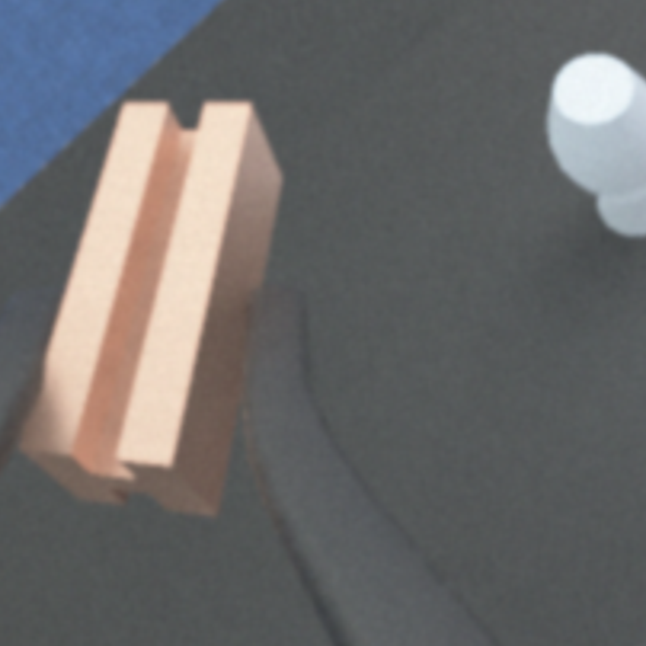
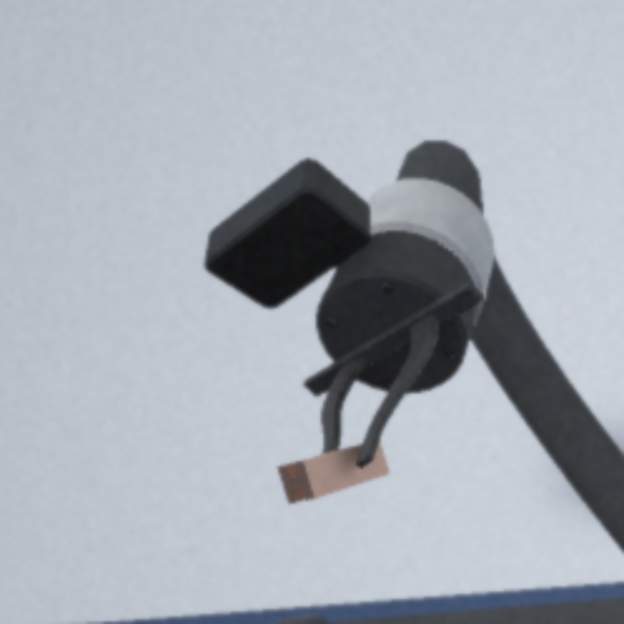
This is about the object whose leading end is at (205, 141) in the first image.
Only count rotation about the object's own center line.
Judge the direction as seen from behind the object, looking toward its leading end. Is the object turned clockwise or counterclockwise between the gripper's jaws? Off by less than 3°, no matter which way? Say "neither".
Counterclockwise
